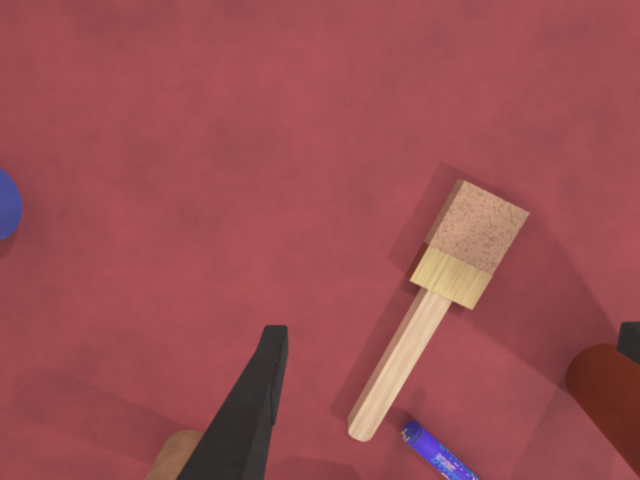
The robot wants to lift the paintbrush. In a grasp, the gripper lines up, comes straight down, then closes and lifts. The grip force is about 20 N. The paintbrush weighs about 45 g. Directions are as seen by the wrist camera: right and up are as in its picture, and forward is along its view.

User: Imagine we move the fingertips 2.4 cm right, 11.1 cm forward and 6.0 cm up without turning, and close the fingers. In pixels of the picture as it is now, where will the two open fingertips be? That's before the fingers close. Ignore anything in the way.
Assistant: (340, 197) and (512, 194)

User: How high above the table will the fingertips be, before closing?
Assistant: 0.6 cm

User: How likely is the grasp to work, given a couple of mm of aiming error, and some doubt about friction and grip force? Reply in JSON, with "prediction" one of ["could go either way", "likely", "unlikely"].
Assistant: {"prediction": "unlikely"}
